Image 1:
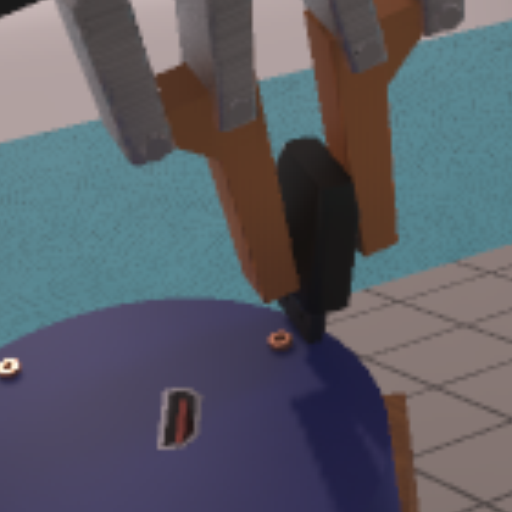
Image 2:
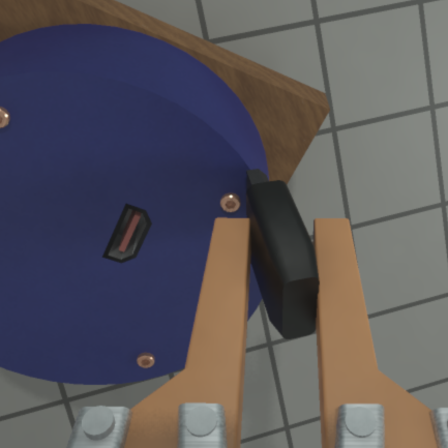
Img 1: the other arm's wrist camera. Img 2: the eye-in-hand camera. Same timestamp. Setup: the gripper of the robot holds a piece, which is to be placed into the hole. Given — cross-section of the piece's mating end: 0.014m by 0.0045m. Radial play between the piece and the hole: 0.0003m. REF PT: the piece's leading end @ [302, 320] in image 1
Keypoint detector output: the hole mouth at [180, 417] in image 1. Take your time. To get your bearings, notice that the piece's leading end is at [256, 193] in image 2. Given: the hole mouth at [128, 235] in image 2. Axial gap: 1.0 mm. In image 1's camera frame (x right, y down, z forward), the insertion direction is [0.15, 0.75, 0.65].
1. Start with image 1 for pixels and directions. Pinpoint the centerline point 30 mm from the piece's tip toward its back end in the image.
[316, 186]
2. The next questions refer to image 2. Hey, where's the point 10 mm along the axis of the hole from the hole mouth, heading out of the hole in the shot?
[122, 263]
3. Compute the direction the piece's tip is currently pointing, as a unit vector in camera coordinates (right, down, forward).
[-0.26, -0.58, 0.77]
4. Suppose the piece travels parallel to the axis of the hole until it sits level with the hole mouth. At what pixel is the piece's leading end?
[256, 190]
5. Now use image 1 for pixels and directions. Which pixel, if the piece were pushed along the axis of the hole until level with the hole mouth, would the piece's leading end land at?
[303, 325]
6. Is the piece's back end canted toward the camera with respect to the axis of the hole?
Yes
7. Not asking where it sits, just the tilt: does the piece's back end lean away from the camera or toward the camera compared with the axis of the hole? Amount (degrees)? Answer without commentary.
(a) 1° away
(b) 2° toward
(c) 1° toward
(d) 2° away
b
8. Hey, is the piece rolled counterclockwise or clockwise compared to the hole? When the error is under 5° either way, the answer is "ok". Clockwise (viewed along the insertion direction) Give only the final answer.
Counterclockwise
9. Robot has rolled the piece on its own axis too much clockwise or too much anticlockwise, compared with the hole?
anticlockwise
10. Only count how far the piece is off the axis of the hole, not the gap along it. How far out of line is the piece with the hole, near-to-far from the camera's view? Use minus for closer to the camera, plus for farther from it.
+19 mm
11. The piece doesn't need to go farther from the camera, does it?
No, it doesn't.
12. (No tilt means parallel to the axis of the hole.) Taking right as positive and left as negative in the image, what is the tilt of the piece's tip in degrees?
-12°
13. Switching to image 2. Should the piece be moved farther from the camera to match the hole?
Yes
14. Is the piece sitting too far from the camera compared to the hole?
No
